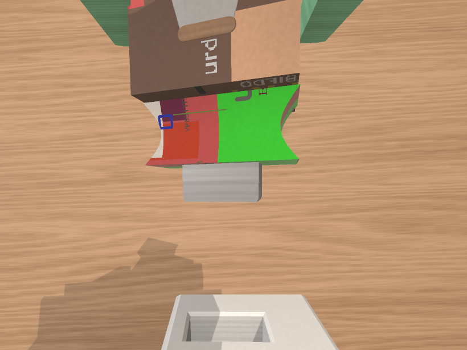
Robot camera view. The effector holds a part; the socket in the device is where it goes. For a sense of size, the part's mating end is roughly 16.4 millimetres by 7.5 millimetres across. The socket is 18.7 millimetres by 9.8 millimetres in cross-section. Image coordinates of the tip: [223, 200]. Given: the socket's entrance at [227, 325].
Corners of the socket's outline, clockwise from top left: [190, 313], [263, 313], [271, 339], [185, 339]
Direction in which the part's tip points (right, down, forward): [0.01, 1.00, 0.08]
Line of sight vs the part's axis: 86°
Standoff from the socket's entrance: 29.8 mm
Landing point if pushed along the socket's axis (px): [224, 321]
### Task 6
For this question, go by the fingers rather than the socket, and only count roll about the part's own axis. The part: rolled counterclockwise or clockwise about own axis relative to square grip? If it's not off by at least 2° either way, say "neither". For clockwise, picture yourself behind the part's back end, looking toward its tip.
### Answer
Clockwise
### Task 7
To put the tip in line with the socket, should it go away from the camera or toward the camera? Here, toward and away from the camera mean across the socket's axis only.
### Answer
Toward
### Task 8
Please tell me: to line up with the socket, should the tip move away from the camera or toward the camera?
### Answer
Toward
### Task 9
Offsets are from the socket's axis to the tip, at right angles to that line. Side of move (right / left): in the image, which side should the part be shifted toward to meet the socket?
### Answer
Right
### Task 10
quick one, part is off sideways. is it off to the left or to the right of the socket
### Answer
to the left
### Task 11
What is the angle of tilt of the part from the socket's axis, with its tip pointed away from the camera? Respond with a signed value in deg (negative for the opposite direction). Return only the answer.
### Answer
-5
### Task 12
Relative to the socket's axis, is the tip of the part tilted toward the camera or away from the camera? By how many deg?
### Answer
5° toward
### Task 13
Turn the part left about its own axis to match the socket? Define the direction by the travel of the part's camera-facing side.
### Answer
No
